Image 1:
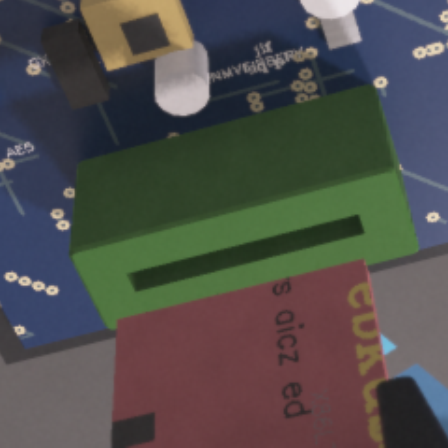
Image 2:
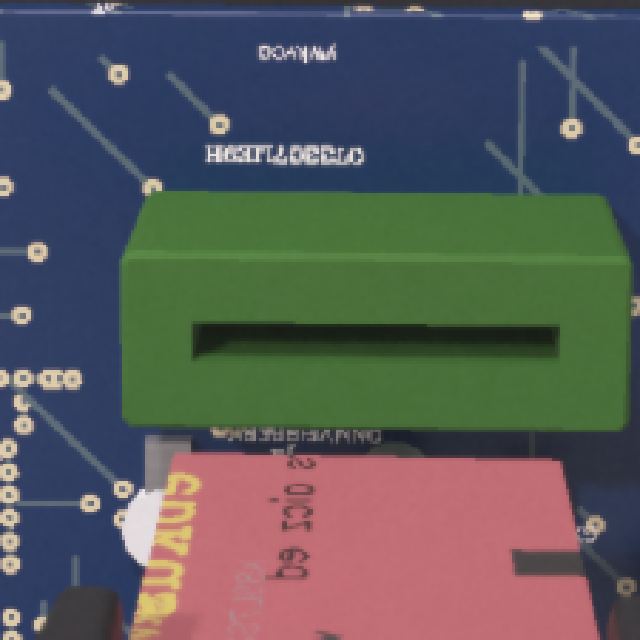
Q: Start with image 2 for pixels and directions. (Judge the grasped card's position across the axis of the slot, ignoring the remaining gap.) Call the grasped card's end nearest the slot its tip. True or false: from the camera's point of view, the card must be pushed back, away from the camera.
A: False
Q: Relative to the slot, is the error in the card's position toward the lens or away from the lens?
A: Away from the lens
